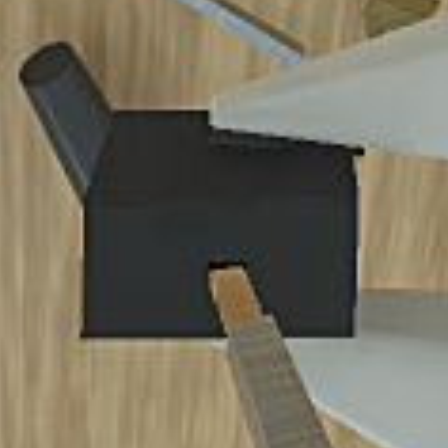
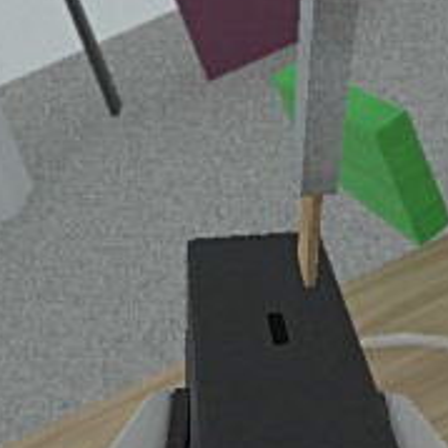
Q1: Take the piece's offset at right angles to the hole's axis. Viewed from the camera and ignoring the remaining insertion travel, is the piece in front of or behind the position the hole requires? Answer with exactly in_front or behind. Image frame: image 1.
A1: in_front

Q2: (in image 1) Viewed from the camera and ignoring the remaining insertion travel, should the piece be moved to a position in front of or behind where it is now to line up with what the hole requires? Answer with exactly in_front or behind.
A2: behind

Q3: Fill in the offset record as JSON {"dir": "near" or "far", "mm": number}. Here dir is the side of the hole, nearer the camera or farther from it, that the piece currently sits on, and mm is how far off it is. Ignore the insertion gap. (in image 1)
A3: {"dir": "near", "mm": 3.8}

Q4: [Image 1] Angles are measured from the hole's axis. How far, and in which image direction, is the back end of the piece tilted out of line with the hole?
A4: 15° to the right

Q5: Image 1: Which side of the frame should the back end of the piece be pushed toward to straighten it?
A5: Left
